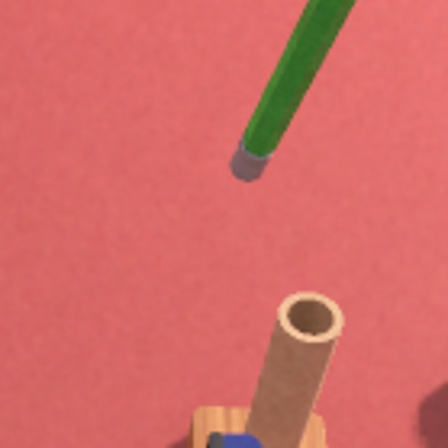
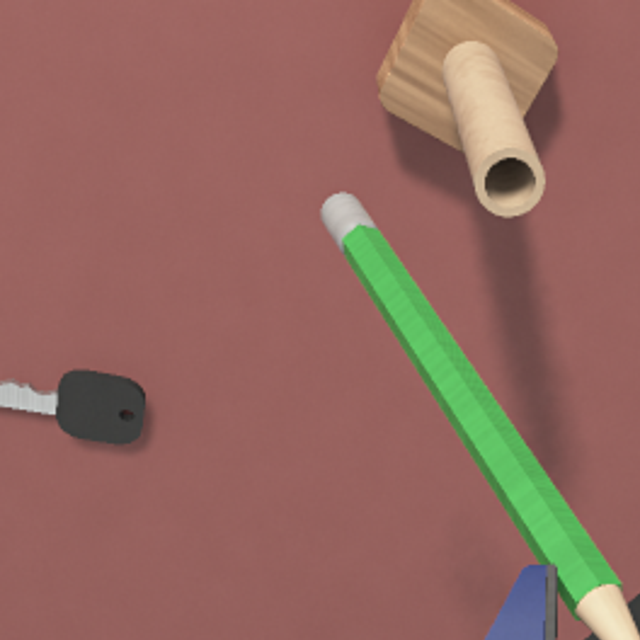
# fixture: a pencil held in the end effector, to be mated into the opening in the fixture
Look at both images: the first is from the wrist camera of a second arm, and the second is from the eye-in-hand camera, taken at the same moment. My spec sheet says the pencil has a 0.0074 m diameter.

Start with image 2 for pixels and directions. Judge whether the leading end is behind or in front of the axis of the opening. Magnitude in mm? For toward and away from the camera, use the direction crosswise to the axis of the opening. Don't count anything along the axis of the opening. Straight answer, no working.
7.4 mm in front
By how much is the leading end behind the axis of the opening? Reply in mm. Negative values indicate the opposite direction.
-7.4
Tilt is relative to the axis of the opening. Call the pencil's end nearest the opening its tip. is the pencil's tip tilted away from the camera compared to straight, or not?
no
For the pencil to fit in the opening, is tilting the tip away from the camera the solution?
Yes
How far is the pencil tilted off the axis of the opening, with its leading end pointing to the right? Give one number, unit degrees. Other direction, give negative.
-15.2
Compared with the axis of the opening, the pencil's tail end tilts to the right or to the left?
right
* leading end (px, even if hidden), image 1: [245, 168]
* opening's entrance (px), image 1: [310, 317]
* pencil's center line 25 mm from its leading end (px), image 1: [277, 105]
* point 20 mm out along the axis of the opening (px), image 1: [331, 252]
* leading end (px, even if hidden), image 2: [339, 210]
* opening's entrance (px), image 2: [510, 183]
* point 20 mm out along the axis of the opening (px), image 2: [527, 234]
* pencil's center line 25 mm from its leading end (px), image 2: [391, 288]
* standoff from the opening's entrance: 13.0 mm
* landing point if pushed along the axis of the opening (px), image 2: [336, 176]
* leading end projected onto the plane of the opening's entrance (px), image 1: [235, 211]
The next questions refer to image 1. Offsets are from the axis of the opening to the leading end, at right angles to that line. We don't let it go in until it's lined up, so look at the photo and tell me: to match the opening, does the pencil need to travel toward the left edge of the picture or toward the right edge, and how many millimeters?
Toward the right edge, 21.1 mm
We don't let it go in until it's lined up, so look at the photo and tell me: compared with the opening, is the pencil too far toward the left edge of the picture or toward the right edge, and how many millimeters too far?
Toward the left edge, 21.1 mm
